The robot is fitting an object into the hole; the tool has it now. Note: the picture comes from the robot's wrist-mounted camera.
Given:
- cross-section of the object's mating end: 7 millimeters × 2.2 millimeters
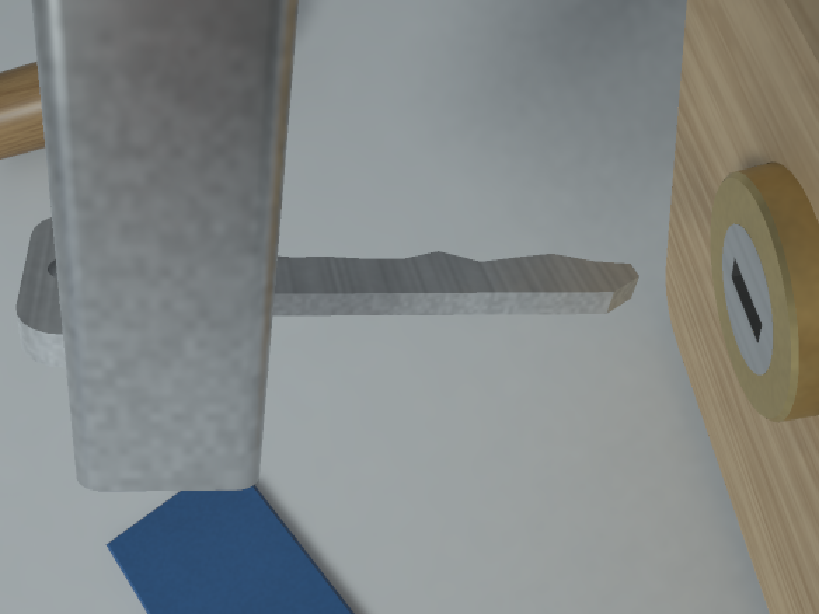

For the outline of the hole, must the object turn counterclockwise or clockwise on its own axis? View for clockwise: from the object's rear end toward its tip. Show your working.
Across its tip, its midline runs from (626, 291) to (634, 269)
Matched to the hole, that would run from (625, 289) to (636, 272)
So it's rolled about 16° counterclockwise
Final answer: Clockwise
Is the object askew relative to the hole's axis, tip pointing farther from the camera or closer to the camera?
Farther
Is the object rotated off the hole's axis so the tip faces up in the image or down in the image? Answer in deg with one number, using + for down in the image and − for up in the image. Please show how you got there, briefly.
Tip at (630, 280)
50 mm back along its center line: (52, 284)
If it were straight, that would be at (104, 401)
The difference has a component of 112.5 px up in the image
At about 10.65 px/mm, that's 112.5 / 10.65 = 10.6 mm
Its rear end leans asin(10.6 / 50) = 12° that way, so its tip points down in the image
Final answer: 12
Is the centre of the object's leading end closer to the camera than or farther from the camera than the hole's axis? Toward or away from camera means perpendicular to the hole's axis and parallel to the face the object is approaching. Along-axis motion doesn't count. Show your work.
Tip at (630, 280), hole at (746, 300)
Gap along the axis ≈ 8.6 mm
Pushed straight in, it lands at (742, 255)
Its miss has a component of 3.4 px closer to the camera
Scale that way ≈ 3.39 px/mm
Offset = 3.4 / 3.39 = 1.0 mm
Final answer: Closer
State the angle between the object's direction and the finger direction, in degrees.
90°
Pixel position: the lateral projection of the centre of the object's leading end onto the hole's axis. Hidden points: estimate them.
(636, 323)
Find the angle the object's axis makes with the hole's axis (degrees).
21°
